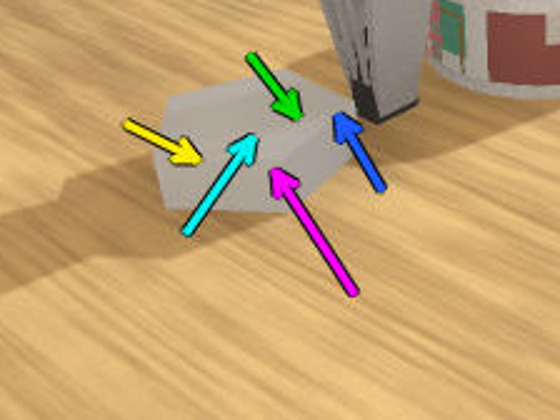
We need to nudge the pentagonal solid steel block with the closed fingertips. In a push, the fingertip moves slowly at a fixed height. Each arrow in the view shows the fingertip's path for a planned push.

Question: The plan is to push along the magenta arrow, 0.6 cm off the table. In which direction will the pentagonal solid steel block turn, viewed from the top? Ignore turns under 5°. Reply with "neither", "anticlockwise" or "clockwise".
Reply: neither
